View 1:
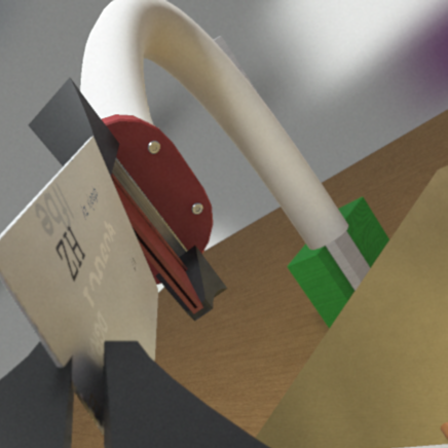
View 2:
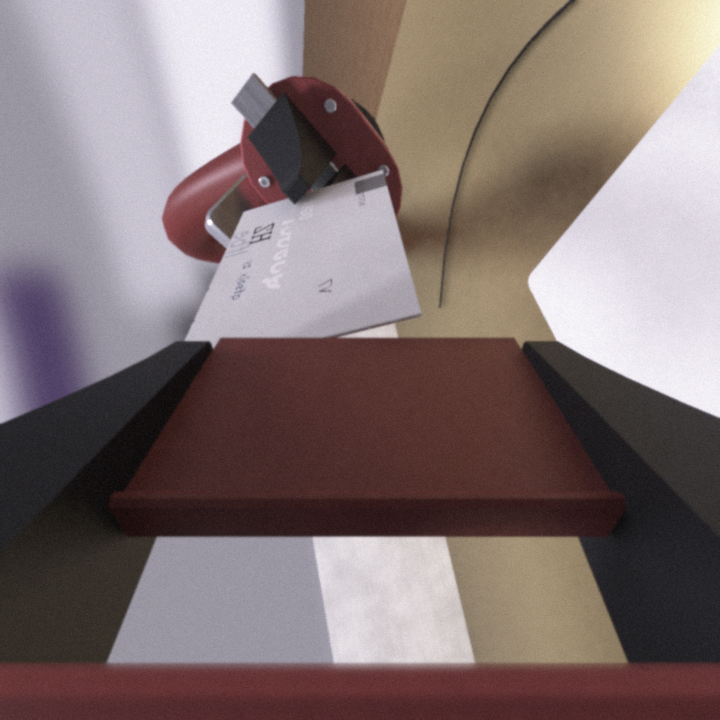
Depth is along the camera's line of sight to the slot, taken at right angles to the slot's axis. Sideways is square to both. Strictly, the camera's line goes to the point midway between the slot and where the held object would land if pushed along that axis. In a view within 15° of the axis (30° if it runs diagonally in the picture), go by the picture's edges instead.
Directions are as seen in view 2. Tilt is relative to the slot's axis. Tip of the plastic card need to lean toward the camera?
Yes

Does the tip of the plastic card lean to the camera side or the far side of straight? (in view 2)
It leans to the far side, by 8°.

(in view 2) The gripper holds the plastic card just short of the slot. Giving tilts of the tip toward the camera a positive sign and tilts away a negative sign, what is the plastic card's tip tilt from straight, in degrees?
-8°

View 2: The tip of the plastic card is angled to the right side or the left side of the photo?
It is angled to the right side.

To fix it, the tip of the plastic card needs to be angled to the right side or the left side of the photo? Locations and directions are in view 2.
It needs to be angled to the left side.

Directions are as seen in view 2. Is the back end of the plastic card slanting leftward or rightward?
It slants leftward.

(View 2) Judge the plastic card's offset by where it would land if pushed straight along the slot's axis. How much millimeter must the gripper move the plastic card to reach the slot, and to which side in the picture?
15 mm to the right

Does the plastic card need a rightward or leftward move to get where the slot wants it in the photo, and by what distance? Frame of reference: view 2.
Rightward, 15 mm

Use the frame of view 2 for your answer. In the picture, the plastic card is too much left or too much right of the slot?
Too much left

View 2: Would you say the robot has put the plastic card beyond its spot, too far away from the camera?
Yes

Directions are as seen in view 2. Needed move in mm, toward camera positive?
4 mm

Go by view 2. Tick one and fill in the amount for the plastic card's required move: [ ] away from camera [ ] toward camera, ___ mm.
Toward camera, 4 mm
